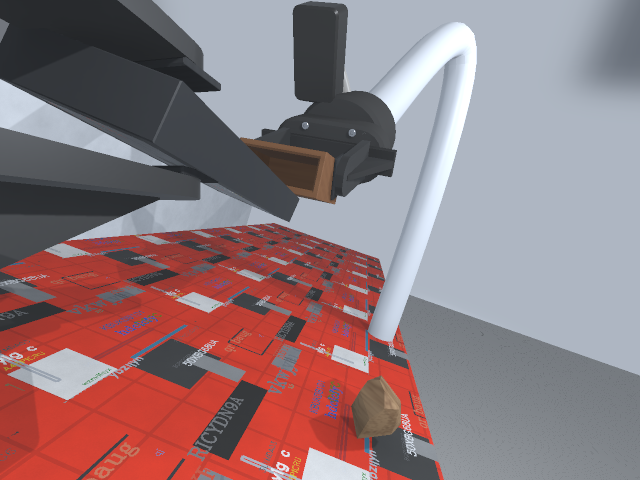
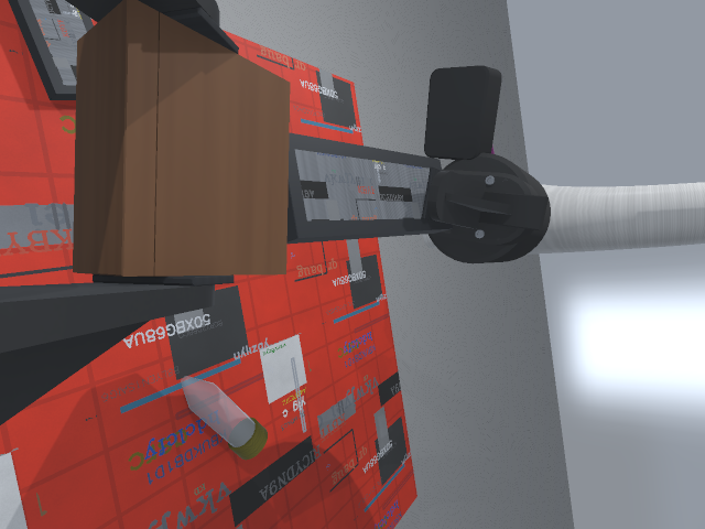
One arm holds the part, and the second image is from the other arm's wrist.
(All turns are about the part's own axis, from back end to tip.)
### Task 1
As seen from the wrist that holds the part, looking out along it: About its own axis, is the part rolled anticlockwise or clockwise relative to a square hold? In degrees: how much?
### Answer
Clockwise, 21°
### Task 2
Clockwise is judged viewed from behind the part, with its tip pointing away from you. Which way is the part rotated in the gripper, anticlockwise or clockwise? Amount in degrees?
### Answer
Clockwise, 21°
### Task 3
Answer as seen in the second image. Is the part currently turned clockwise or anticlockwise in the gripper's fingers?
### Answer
Anticlockwise
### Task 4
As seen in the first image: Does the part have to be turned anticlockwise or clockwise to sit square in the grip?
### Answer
Anticlockwise
